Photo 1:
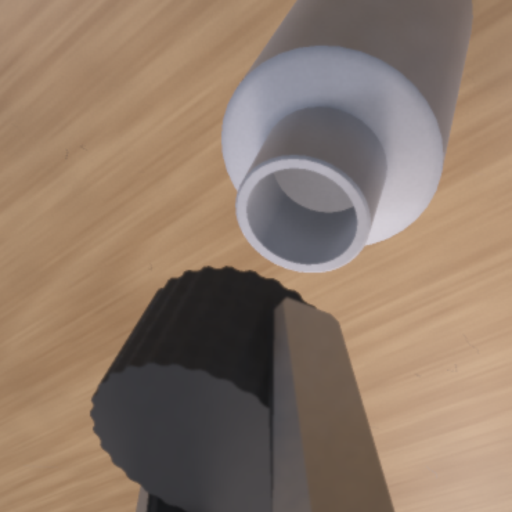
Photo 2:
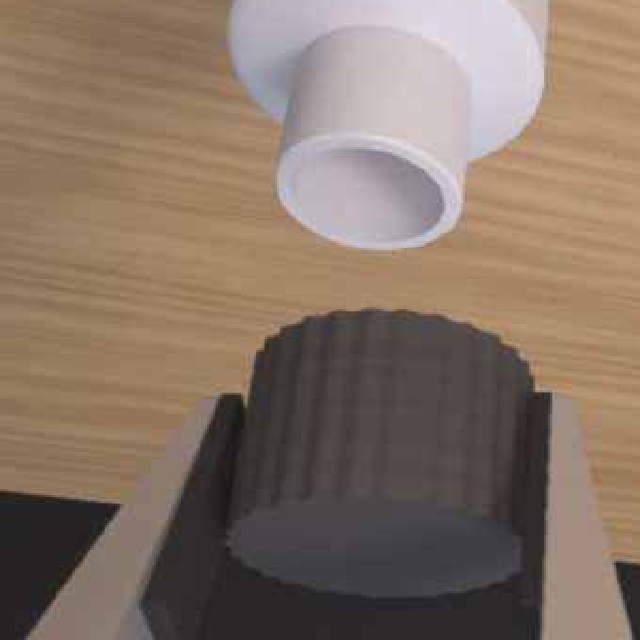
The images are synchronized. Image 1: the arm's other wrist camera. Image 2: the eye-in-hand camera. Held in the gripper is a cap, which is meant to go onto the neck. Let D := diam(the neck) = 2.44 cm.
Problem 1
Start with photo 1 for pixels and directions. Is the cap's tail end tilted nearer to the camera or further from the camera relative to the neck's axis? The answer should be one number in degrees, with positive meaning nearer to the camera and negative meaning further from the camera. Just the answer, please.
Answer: -1.2
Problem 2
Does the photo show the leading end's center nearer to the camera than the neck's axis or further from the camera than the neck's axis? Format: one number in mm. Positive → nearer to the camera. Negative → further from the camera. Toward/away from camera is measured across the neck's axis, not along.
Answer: -7.2
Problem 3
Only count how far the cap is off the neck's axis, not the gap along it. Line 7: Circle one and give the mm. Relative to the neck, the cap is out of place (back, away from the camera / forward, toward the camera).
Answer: Back, away from the camera, 7.2 mm
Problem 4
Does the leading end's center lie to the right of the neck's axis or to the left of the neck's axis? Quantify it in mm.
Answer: left, 0.4 mm
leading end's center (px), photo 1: (242, 348)
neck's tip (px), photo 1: (300, 218)
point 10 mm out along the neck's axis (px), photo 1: (287, 251)
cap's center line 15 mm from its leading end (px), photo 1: (209, 417)
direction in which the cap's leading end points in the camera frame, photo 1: [0.31, -0.63, 0.71]
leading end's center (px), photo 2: (396, 379)
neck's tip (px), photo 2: (368, 198)
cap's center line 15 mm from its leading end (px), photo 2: (385, 500)
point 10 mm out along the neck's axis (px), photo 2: (358, 260)
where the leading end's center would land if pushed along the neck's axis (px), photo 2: (420, 191)
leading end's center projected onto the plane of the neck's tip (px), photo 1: (285, 247)
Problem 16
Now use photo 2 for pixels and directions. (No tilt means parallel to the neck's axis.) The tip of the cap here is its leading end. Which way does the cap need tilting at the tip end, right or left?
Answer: Right
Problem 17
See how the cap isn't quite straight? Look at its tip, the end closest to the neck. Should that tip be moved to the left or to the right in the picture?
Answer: Right
